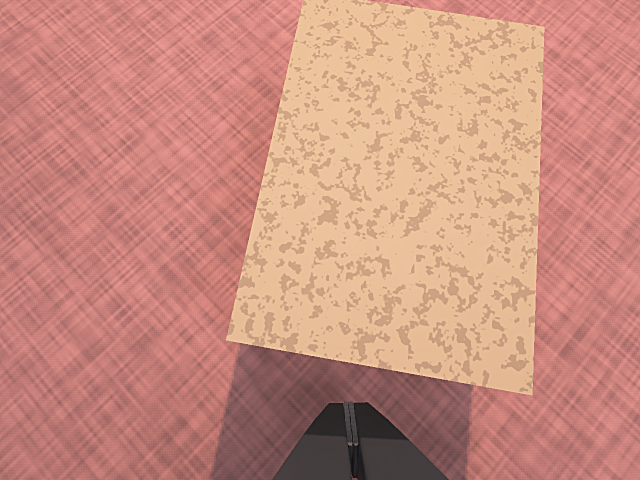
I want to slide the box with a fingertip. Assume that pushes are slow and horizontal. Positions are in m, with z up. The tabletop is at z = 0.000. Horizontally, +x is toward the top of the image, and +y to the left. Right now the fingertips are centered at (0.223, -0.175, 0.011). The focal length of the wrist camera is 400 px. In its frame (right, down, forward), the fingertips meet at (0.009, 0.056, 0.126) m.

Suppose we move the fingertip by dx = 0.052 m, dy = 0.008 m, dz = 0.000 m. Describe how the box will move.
It slides, and turns clockwise by about 15° (seen from above).

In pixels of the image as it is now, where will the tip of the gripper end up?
(321, 255)

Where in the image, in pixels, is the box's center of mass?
(389, 193)
